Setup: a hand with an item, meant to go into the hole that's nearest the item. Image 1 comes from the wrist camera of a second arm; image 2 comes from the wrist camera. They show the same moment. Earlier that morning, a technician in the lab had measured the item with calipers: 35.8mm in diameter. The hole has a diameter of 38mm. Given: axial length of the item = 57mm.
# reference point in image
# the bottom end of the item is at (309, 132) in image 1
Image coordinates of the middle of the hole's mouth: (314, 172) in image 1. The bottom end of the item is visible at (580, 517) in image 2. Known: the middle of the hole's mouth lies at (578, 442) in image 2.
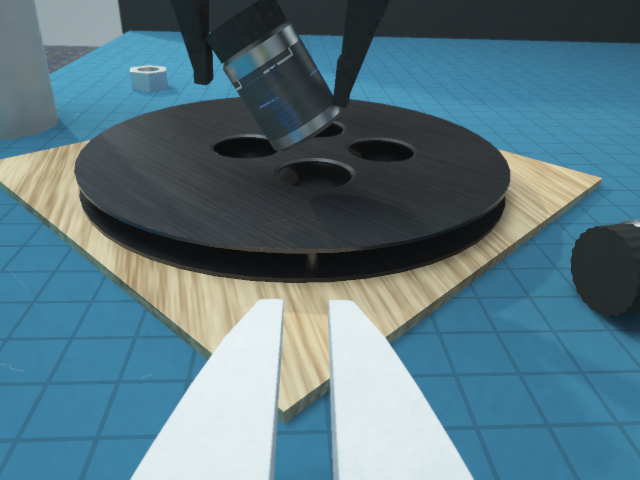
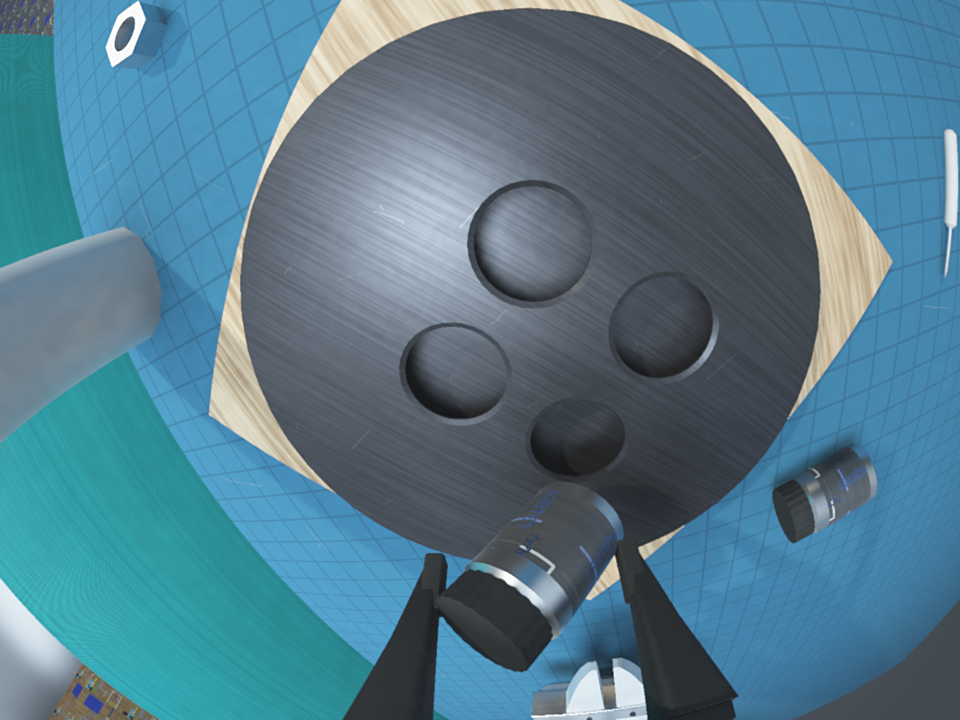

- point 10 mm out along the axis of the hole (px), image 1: (315, 153)
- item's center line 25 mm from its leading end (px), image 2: (543, 565)
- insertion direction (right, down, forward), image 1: [-0.03, 0.88, 0.48]
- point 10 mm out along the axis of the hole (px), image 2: (580, 458)
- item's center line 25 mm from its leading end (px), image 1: (279, 84)
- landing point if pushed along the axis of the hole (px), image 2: (575, 472)
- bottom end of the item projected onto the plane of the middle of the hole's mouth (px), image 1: (308, 183)
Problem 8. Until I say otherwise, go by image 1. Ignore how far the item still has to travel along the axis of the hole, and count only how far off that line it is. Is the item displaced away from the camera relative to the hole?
No
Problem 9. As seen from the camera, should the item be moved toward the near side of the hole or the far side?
far
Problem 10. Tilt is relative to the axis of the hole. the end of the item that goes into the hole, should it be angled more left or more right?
left
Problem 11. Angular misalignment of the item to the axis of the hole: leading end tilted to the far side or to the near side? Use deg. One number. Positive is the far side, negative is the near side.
-6
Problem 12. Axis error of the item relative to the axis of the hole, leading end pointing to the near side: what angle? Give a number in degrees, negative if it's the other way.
6
